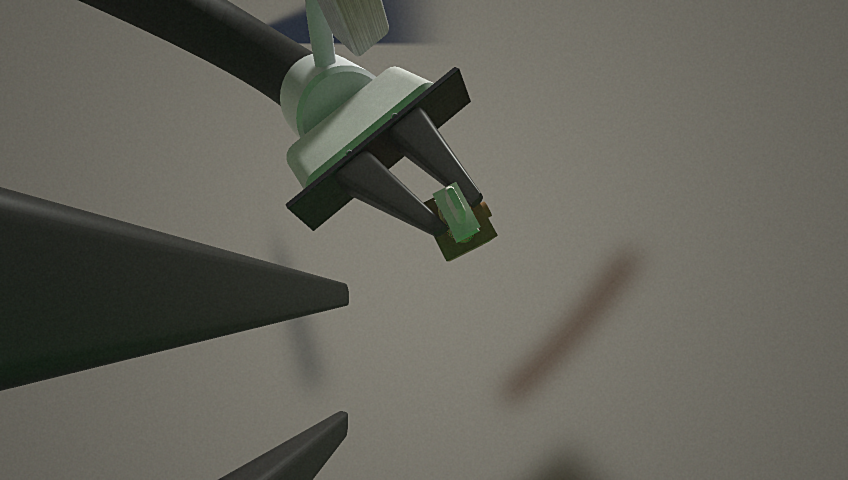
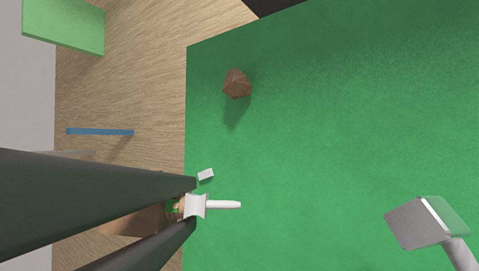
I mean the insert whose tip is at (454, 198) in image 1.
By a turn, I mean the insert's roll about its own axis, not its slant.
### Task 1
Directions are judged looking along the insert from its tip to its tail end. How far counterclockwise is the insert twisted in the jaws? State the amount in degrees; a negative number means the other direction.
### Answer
-14
